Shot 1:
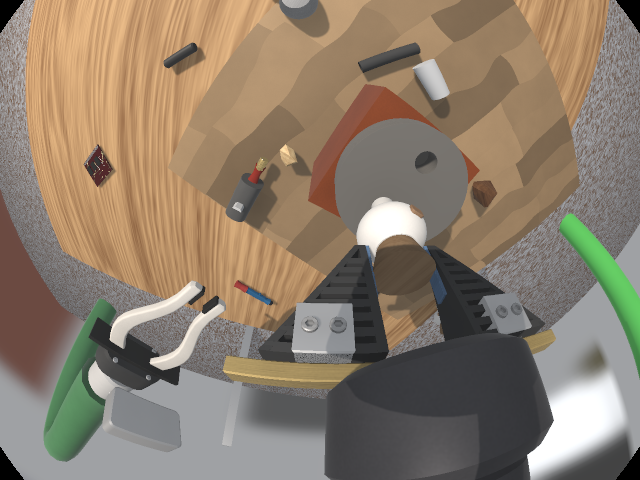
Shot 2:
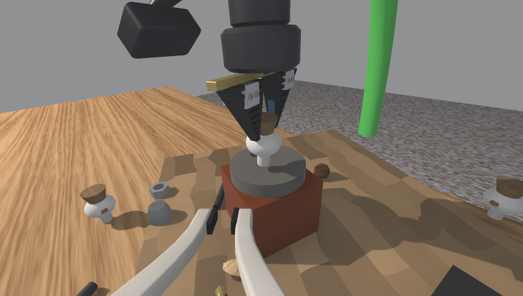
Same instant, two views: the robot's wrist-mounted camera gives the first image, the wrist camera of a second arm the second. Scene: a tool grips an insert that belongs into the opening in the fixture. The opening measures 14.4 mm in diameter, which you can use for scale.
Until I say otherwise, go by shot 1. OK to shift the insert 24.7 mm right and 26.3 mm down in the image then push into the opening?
No. That move goes the wrong way. Tilt the insert's rear end 2° up in the image, pivoting on its tip. Shift the insert 24.7 mm right and 26.3 mm up in the image. Then slide it straight in.
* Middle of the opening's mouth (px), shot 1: (426, 162)
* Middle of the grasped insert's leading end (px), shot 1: (382, 206)
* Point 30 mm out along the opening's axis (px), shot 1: (447, 185)
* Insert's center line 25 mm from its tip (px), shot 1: (391, 234)
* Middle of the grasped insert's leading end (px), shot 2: (263, 163)
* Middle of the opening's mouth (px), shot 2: (256, 154)
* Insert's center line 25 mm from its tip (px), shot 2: (263, 142)
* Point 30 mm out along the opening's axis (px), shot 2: (254, 131)
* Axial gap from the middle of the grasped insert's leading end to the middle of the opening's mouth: 7.8 mm
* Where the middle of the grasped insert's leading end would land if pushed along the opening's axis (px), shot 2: (263, 169)
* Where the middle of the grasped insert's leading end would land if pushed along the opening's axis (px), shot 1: (380, 200)
